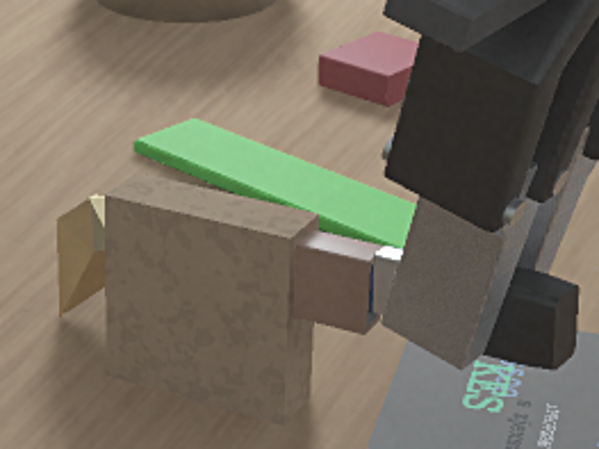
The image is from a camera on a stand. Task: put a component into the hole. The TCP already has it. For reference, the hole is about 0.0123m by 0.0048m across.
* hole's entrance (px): (374, 290)
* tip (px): (378, 279)
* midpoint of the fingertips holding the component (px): (457, 317)
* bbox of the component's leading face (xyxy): [372, 245, 385, 313]
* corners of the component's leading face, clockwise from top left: (373, 254), (385, 245), (384, 304), (372, 313)
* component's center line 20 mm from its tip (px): (478, 305)
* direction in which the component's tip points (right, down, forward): [-0.76, -0.22, 0.61]
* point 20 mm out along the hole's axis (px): (478, 316)
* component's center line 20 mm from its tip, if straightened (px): (484, 304)
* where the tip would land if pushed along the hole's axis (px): (370, 277)
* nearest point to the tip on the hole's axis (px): (382, 292)
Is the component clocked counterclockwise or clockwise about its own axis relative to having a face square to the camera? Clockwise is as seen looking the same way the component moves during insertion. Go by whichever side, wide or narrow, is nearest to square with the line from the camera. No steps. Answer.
counterclockwise
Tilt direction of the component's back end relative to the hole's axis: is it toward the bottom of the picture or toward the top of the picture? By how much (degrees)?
down, 1 degree
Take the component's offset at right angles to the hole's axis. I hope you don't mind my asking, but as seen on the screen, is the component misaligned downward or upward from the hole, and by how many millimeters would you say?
Upward, 2.2 mm
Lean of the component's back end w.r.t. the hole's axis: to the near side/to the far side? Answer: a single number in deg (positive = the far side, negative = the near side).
-7
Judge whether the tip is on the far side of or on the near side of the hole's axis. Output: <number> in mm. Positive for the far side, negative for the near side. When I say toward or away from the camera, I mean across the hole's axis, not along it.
-3.9
